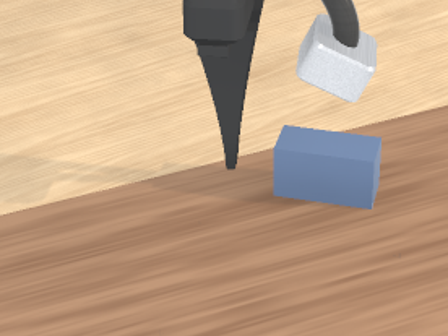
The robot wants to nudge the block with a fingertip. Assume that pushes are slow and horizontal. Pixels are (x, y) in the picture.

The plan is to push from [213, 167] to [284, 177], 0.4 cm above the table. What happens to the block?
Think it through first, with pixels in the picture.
In the picture, it goes mostly right.
The center of mass is at [327, 166]. Projected to the push's height, it's at [326, 183].
The push's line passes through the center of mass.
Pushing right, through the center of mass, slides it with almost no turn.
Answer: It slides along with almost no turn.
